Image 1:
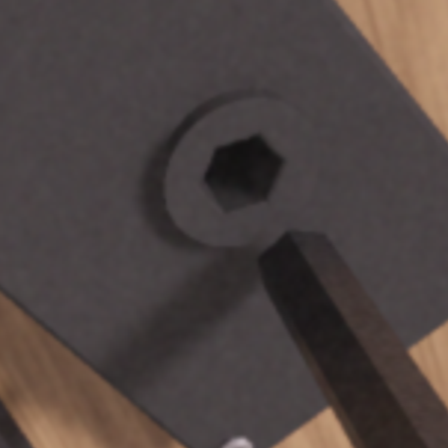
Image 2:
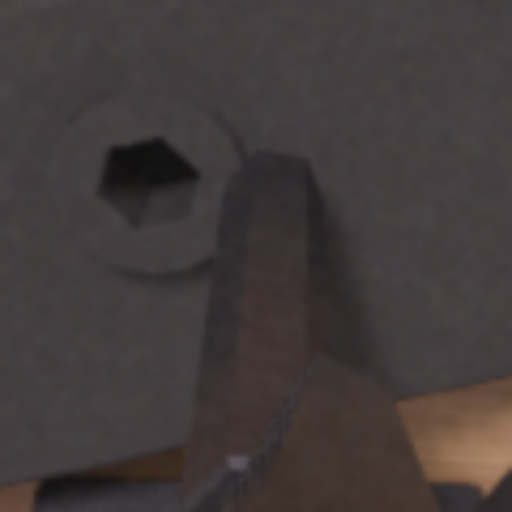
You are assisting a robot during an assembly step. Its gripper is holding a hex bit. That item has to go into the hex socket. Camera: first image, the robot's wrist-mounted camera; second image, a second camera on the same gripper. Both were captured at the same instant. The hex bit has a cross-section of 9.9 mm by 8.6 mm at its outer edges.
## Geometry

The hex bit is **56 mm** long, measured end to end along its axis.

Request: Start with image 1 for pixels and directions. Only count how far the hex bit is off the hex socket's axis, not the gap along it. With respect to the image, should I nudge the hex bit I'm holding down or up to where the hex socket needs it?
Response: up
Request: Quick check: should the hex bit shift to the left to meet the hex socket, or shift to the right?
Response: It should shift to the left.
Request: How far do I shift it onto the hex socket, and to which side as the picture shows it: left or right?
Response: 8.0 mm to the left
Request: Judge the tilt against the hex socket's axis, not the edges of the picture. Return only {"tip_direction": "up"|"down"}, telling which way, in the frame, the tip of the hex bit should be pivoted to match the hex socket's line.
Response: {"tip_direction": "down"}
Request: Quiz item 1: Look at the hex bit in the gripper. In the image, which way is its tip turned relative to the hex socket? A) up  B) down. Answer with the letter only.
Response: A
